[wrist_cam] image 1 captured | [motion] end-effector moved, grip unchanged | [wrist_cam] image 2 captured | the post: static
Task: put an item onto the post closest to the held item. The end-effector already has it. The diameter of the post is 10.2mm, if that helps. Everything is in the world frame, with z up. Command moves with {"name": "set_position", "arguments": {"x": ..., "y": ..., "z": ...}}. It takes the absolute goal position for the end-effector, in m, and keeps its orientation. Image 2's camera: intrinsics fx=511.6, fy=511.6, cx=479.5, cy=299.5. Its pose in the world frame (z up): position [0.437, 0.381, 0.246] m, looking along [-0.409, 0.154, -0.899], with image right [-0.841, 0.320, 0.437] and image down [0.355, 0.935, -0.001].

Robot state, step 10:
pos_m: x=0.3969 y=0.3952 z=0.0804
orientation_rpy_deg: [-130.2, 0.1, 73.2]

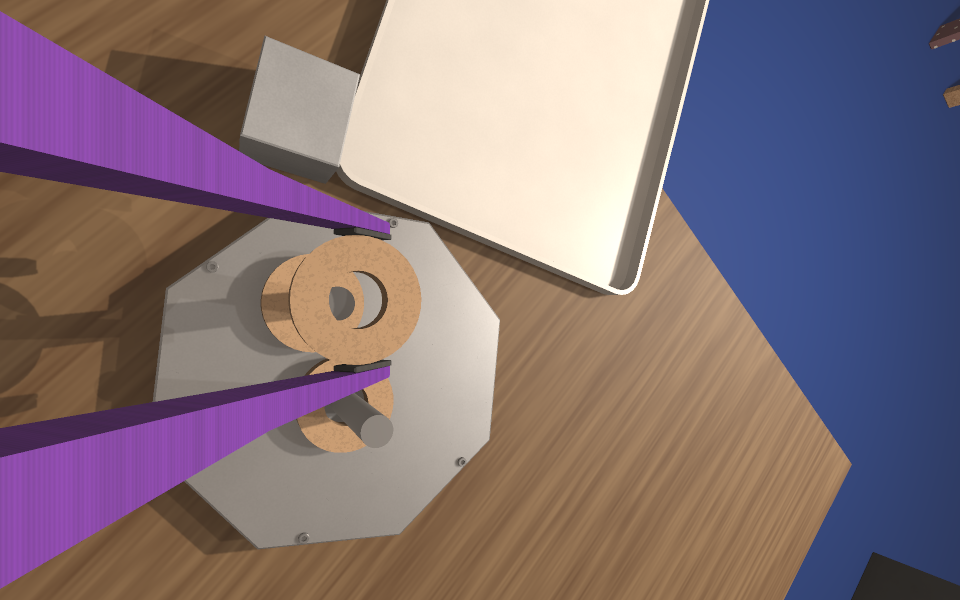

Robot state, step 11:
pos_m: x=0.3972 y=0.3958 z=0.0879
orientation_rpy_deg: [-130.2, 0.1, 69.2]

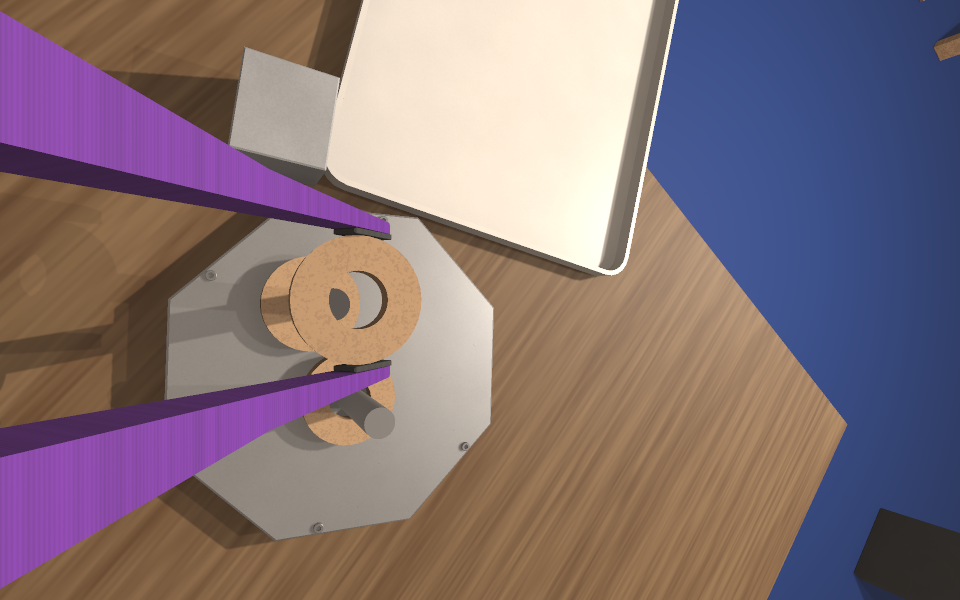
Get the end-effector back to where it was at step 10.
{"name": "set_position", "arguments": {"x": 0.3969, "y": 0.3952, "z": 0.0804}}

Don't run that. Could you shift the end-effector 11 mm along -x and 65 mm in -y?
{"name": "set_position", "arguments": {"x": 0.3862, "y": 0.3308, "z": 0.0879}}

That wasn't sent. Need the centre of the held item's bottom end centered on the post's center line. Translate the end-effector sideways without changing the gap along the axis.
{"name": "set_position", "arguments": {"x": 0.4020, "y": 0.3955, "z": 0.0879}}
